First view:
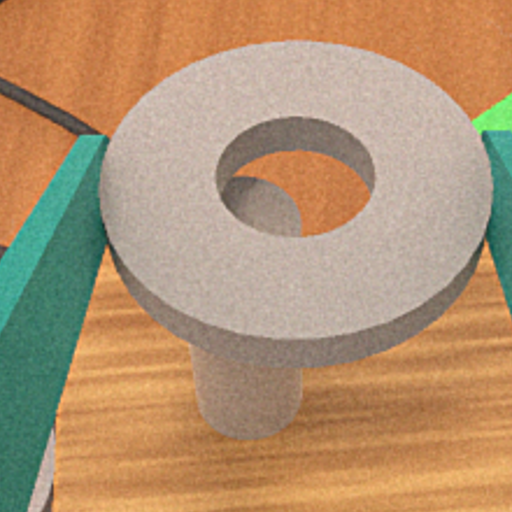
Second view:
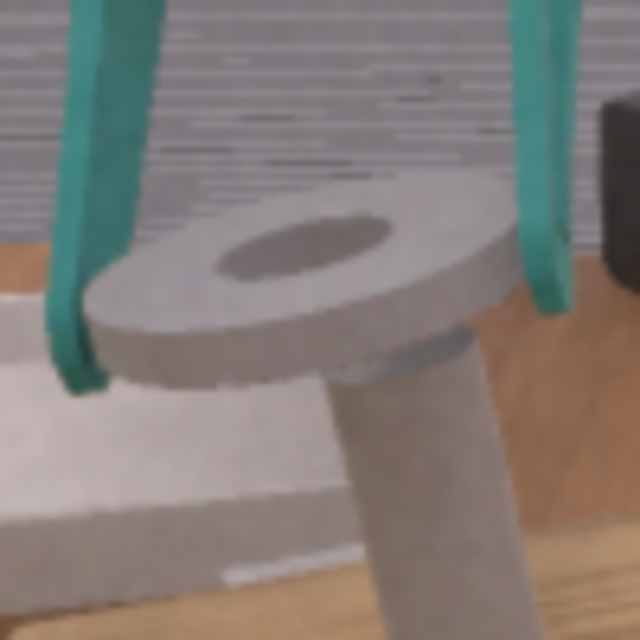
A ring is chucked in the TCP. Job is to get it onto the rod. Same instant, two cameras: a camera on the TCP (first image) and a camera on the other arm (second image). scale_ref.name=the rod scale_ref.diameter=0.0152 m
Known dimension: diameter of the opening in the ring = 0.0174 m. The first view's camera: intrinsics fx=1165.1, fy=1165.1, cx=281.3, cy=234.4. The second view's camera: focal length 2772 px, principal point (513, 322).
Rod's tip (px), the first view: (236, 224)
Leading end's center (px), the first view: (295, 207)
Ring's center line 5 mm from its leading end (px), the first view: (295, 178)
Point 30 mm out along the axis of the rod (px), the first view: (221, 30)
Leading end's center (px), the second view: (317, 303)
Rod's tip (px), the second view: (398, 351)
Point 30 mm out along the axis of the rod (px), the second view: (326, 45)
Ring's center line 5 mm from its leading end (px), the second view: (305, 253)
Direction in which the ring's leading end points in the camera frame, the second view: [0.21, 0.93, 0.31]
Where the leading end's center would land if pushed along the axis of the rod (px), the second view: (330, 356)
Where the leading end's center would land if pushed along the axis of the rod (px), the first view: (296, 237)

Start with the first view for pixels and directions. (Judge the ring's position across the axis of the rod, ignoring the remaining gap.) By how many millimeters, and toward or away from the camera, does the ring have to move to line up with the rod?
2.4 mm away from the camera.

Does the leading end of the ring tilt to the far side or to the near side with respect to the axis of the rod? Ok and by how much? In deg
0°

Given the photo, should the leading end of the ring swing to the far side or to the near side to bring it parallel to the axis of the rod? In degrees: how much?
0°
